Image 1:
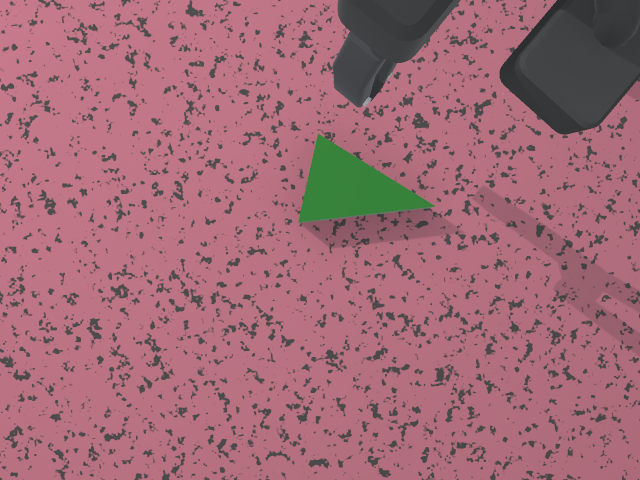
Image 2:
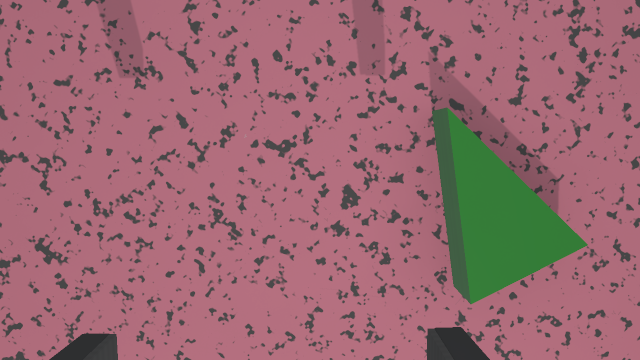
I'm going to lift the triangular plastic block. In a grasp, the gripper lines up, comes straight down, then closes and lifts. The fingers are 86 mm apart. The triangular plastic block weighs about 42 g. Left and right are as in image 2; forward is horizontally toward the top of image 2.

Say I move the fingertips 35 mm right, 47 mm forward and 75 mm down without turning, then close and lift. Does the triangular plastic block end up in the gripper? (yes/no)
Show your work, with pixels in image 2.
Open fingertips: (269, 167) and (462, 165)
Their height above the table: 4 mm
Way in: a finger hits the triangular plastic block at (482, 154).
Answer: no

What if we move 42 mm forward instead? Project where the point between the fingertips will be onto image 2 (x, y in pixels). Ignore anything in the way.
(271, 200)

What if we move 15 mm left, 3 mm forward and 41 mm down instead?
(242, 289)

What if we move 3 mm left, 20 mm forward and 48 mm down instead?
(276, 239)

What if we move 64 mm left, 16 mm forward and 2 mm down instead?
(44, 294)

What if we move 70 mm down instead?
(288, 273)
